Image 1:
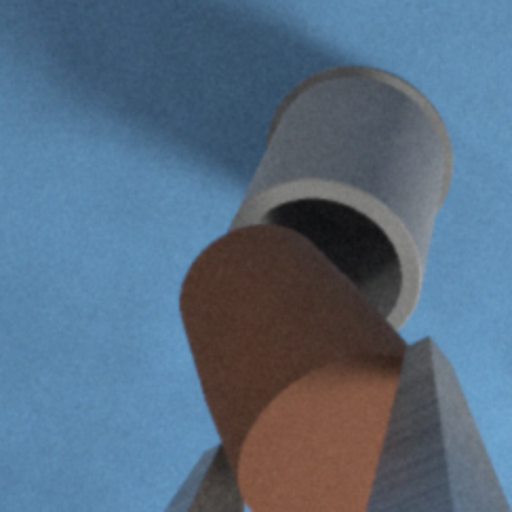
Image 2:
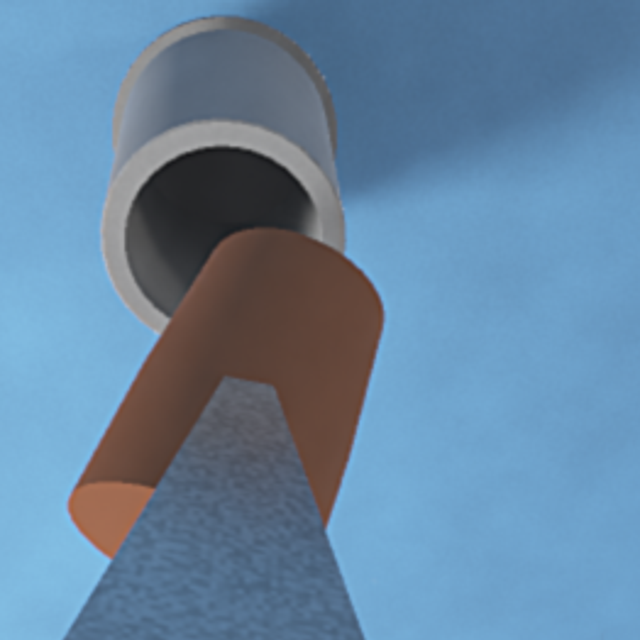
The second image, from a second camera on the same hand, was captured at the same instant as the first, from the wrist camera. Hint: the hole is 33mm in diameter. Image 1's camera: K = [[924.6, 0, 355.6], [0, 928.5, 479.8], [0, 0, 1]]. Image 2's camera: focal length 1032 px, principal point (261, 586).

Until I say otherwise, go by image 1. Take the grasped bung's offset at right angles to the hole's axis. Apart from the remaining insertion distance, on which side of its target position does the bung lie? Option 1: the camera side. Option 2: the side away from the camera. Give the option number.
1
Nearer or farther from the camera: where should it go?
farther
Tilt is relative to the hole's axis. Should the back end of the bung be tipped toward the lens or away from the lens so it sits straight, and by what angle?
Away from the lens, 13°
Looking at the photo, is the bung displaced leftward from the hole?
Yes
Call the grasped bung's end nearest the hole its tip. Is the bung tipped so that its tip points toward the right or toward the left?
Its tip points toward the left.
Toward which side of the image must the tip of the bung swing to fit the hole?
Right
